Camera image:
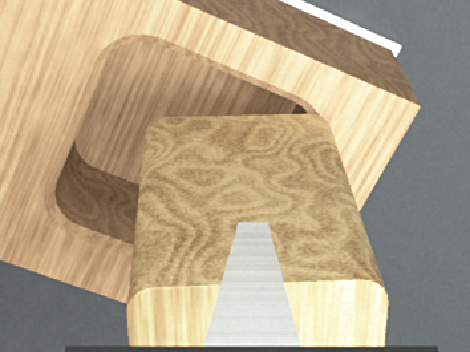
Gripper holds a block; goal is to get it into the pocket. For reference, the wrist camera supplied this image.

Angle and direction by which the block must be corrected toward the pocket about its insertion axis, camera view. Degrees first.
24° clockwise
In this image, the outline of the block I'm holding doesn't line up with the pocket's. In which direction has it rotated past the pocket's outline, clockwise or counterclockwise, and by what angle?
Counterclockwise, 24°.
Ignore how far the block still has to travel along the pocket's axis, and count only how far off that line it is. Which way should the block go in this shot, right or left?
It should go left.
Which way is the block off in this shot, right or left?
It's off to the right.
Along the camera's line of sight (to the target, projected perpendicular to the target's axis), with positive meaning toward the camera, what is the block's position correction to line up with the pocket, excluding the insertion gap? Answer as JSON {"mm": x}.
{"mm": 4.9}
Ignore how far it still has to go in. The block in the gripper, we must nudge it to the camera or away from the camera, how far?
To the camera, 4.9 mm.
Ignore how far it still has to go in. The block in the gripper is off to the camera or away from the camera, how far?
Away from the camera, 4.9 mm.
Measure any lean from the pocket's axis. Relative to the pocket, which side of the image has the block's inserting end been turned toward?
Left
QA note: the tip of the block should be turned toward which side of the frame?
Right
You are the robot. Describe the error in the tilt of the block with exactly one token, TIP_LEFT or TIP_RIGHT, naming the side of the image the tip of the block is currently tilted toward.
TIP_LEFT
